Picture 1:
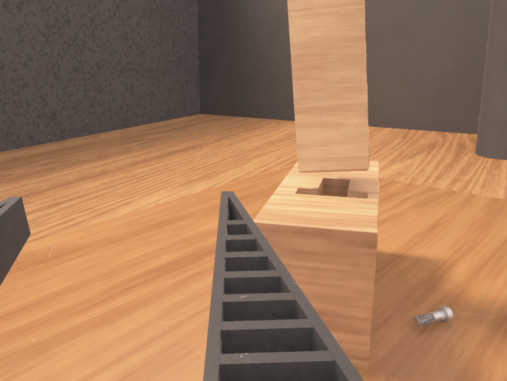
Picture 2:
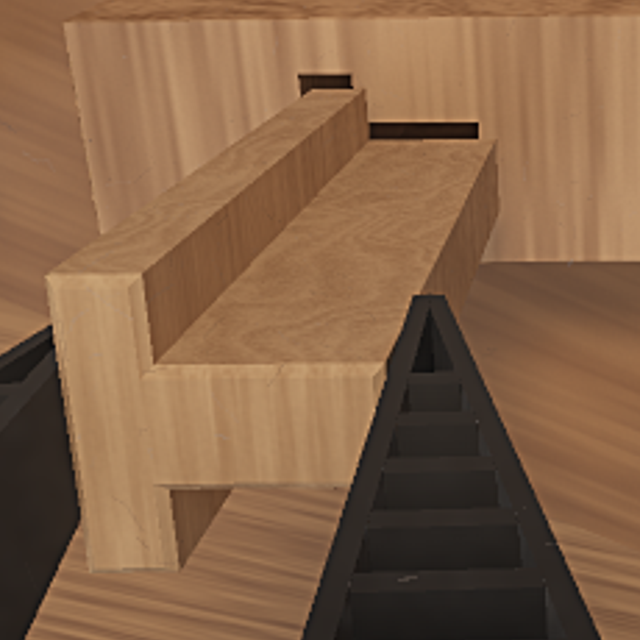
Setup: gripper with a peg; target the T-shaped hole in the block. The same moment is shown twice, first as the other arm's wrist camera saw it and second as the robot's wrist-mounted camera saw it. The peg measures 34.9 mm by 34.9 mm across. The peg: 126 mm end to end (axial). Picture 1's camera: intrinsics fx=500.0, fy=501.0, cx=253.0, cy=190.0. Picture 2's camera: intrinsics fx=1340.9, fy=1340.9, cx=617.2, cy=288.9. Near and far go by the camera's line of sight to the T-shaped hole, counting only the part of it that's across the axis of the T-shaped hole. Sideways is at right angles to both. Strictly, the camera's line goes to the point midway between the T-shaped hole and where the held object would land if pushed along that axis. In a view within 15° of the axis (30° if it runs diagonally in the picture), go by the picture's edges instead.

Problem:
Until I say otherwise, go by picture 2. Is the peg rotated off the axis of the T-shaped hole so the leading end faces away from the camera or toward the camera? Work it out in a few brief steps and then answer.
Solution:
If it were straight, the peg would be seen about 21° from end-on
It's seen about 16° from end-on
Its tail end leans 21 - 16 = 5° toward the camera, so its leading end points away from the camera
Final answer: away
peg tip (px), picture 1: x=336, y=165
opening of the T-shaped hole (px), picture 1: x=333, y=186
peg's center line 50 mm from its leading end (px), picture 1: x=331, y=68
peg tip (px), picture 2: x=409, y=175
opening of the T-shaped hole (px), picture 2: x=393, y=158
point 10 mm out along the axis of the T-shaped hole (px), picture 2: x=384, y=173
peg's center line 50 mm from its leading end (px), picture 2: x=361, y=242
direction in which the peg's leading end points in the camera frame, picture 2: [0.01, -0.30, 0.95]
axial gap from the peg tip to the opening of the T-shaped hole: 10.4 mm
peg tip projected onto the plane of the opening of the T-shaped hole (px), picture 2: x=418, y=159
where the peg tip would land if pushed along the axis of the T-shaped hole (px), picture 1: x=335, y=184
